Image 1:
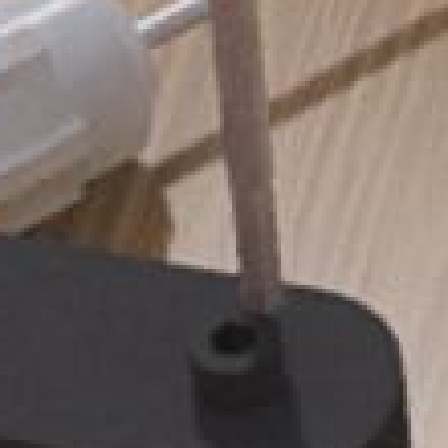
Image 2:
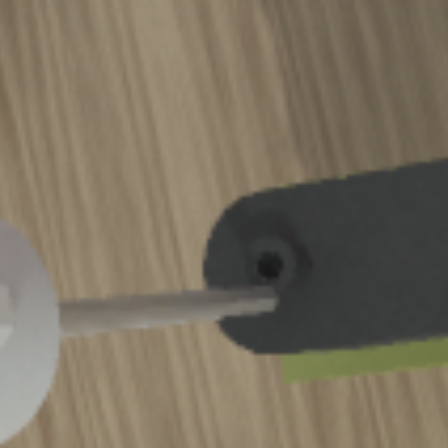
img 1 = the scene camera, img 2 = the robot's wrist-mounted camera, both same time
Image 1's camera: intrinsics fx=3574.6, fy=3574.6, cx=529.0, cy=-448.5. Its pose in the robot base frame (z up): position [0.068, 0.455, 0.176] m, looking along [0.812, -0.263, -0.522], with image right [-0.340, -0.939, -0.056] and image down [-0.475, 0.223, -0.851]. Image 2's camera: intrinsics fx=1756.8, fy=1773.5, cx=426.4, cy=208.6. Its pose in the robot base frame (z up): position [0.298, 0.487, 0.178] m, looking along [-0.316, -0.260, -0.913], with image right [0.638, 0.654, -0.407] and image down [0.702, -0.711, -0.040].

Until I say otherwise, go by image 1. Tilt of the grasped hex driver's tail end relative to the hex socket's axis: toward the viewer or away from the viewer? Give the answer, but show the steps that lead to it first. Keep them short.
Tip at (263, 300)
20 mm back along its center line: (237, 48)
If it were straight, that would be at (232, 56)
The difference has a component of 7.9 px away from the viewer
At about 10.39 px/mm, that's 7.9 / 10.39 = 0.8 mm
Its tail end leans asin(0.8 / 20) = 2° that way, so its tip points toward the viewer
=> Away
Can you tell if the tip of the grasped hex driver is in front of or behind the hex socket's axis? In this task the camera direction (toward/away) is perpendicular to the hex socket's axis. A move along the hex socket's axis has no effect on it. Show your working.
Image 1: tip at (263, 300), hex socket at (234, 338)
Image 2: tip at (266, 298), hex socket at (269, 264)
Let g be the gap along the axis, d the offset away from image 1's camera, and s the offset to the right in image 1
s ≈ 2.1 mm
In image 1 it looks 2.0 mm out along the axis: 0.73 g + 0.69 d = 2.0
In image 2 it looks 0.2 mm out along the axis: 0.49 g - 0.5 d + 0.72 s = 0.2
Solving: g = 0.1 mm, d = 2.8 mm
=> Behind
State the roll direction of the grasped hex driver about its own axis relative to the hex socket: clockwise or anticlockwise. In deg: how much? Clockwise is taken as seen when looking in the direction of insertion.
Hard to tell from this view: somewhere between 26° clockwise and 3° anticlockwise. I'd look again from closer, or from another side.
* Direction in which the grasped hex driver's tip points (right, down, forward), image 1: [0.04, 0.87, 0.49]
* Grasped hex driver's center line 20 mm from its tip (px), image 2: (162, 309)
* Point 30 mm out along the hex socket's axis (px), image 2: (103, 260)
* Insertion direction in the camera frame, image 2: [0.41, 0.04, 0.91]
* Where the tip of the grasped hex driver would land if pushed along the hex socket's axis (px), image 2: (267, 298)
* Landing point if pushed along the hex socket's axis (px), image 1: (263, 303)
